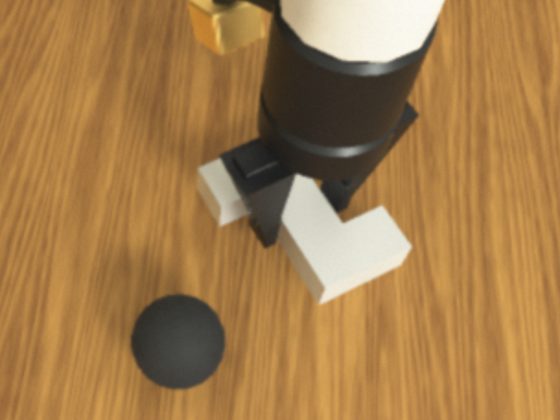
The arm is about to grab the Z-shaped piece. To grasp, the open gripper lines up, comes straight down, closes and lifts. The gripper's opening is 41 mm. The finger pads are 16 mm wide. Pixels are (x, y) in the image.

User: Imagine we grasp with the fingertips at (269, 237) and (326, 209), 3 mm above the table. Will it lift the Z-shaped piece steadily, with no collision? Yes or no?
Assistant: Yes
